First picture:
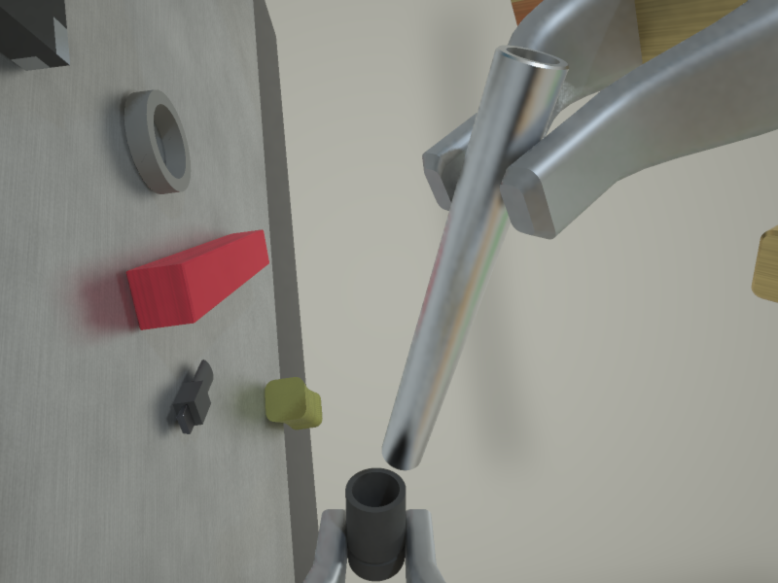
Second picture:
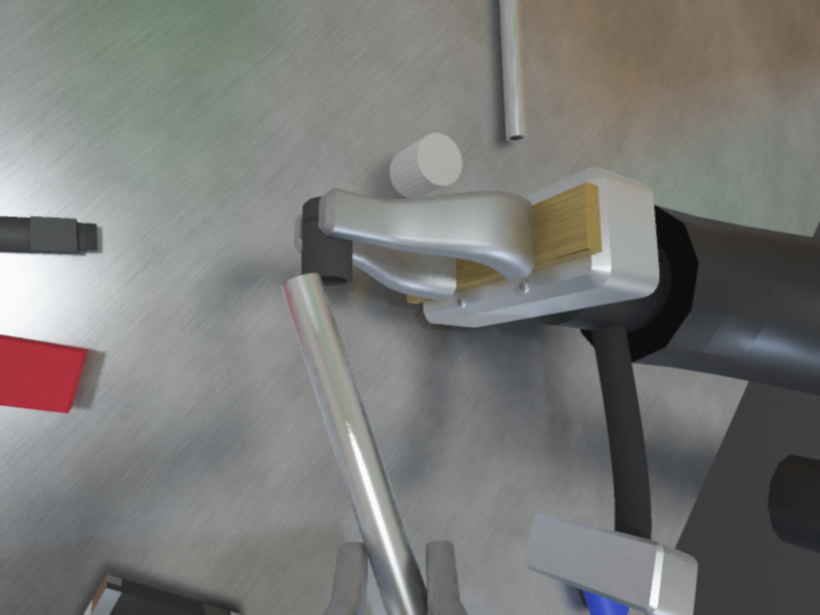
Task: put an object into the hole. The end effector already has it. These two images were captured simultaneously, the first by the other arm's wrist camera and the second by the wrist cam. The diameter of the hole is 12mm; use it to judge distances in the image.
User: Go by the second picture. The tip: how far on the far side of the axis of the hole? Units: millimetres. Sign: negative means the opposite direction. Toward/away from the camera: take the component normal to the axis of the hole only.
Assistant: -10.3

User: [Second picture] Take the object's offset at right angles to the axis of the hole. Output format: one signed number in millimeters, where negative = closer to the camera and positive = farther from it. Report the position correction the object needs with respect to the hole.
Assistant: 10.3

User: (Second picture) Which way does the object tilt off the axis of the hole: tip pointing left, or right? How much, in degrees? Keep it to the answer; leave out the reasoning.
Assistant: 18 deg left

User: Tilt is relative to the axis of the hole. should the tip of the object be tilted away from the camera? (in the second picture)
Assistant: no

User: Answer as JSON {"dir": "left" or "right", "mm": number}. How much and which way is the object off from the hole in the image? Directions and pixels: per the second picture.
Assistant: {"dir": "left", "mm": 7.4}
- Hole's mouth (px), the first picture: (375, 488)
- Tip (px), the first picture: (402, 451)
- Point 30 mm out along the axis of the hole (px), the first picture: (374, 385)
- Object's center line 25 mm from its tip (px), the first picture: (422, 390)
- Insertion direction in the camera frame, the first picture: [0.00, 0.93, 0.37]
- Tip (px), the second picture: (300, 281)
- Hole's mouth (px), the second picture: (327, 280)
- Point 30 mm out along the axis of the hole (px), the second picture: (325, 382)
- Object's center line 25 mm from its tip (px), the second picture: (329, 366)
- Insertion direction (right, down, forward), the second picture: [-0.02, -0.99, 0.17]
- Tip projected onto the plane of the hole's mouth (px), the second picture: (300, 272)
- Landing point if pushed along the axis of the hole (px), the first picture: (401, 459)

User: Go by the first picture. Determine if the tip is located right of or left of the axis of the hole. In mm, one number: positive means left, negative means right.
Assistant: -6.8

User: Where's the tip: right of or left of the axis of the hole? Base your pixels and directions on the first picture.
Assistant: Right
